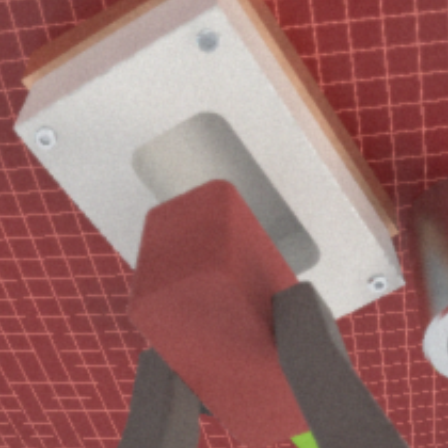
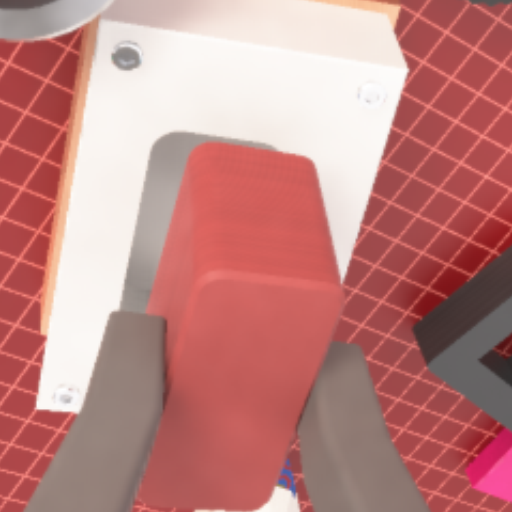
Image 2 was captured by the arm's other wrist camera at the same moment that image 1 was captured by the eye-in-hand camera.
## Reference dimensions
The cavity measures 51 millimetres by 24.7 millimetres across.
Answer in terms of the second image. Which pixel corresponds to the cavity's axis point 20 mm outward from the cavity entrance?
[196, 325]
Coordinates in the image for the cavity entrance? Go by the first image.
[229, 211]
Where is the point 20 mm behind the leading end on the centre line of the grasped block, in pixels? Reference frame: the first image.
[236, 329]
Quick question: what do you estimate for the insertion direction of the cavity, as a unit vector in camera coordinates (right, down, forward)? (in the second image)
[-0.10, -0.42, 0.90]
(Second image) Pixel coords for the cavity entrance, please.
[197, 251]
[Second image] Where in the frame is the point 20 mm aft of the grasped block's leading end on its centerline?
[230, 342]
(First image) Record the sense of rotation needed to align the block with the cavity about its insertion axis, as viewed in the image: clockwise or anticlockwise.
anticlockwise
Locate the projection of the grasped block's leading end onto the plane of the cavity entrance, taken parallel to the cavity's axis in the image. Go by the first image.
[236, 240]
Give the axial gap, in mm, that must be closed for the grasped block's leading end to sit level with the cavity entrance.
11 mm
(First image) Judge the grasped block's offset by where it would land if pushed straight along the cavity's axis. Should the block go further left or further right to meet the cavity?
left
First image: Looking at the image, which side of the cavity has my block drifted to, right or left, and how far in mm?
Right, 1 mm
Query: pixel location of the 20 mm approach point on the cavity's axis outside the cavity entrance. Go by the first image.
[232, 264]
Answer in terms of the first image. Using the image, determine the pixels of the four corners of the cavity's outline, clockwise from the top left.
[121, 156], [214, 103], [328, 259], [242, 302]
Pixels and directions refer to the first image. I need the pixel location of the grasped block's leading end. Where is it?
[237, 270]
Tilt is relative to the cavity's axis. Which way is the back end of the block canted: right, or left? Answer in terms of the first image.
It's canted left.
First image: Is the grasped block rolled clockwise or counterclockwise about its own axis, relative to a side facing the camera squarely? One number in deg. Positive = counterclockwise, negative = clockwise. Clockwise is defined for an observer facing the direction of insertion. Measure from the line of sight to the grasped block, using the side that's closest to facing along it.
31
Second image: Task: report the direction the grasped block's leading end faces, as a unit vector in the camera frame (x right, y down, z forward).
[-0.14, -0.46, 0.88]
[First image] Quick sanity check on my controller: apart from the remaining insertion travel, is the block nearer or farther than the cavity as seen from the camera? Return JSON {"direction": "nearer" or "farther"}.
{"direction": "farther"}
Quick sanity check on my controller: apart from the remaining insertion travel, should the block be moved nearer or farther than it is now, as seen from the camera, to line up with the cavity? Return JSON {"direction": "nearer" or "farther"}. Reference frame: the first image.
{"direction": "nearer"}
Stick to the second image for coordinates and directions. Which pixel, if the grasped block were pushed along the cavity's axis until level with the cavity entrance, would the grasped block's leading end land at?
[223, 218]
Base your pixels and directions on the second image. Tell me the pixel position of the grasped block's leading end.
[224, 257]
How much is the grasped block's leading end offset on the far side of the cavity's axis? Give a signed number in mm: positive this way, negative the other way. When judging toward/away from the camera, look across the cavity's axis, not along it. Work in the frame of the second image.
-7
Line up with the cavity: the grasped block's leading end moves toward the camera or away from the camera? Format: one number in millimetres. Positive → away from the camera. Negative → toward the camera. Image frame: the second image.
7
